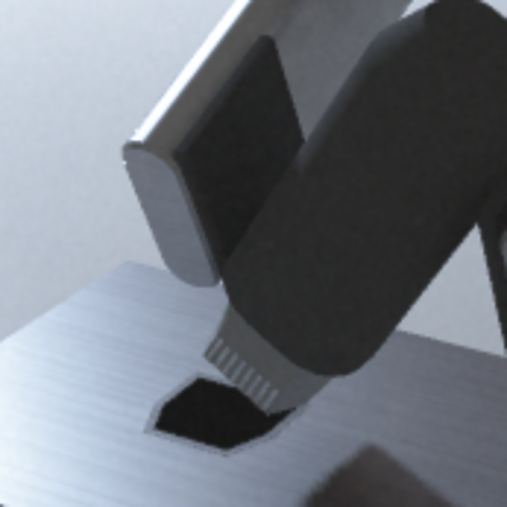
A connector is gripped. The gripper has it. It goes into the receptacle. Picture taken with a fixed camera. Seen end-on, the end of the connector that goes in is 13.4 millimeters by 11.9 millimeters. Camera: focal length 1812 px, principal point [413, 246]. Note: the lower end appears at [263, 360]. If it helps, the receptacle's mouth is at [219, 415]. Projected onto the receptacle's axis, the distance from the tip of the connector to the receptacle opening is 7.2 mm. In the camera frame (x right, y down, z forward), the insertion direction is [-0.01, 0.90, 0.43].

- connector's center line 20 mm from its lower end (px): [345, 246]
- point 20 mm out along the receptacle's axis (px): [213, 253]
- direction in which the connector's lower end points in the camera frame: [-0.47, 0.63, 0.62]
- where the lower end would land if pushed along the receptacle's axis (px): [265, 417]
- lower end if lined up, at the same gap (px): [217, 358]
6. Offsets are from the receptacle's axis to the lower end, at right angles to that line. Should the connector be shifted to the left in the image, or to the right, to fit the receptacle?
It should be shifted to the left.
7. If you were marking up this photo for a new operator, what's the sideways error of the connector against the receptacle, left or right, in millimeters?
Right, 5.0 mm
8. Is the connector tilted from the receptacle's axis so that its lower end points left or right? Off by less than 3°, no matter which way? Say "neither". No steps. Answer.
left
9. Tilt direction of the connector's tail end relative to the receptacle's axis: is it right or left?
right
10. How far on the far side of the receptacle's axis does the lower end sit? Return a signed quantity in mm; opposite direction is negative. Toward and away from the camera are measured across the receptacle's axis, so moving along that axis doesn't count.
-1.0
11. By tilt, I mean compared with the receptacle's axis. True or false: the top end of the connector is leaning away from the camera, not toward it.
False
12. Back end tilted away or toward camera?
toward
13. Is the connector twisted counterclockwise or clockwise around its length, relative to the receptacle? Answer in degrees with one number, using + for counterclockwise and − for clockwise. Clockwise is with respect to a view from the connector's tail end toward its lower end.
0
